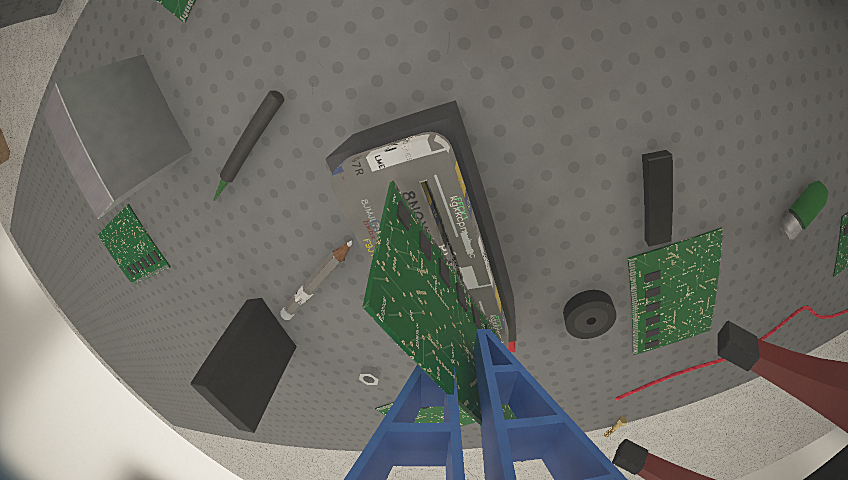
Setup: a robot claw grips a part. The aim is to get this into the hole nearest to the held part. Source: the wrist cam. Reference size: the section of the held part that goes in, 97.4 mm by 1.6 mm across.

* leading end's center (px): (454, 272)
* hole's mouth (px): (460, 280)
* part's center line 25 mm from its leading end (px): (458, 312)
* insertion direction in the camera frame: [0.15, -0.54, 0.83]
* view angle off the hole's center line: 40°
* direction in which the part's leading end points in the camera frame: [0.00, -0.52, 0.86]
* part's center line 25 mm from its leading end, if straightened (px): (448, 313)
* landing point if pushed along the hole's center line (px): (454, 269)
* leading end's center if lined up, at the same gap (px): (459, 284)

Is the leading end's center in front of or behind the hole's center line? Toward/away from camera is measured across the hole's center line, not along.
in front

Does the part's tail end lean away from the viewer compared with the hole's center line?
no

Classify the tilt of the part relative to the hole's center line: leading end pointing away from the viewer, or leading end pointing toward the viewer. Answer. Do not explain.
away

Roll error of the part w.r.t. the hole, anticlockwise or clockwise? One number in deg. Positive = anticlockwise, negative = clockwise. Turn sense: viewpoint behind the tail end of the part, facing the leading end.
11

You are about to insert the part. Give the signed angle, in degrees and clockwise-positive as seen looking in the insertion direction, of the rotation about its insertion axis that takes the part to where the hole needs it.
+11°

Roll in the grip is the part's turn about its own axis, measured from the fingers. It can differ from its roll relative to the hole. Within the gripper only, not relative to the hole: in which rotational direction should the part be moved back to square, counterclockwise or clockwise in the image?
Clockwise

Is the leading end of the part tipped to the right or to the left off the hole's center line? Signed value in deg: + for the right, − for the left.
-9

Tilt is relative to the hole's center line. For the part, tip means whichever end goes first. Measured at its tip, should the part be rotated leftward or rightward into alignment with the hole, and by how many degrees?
Rightward, 9°
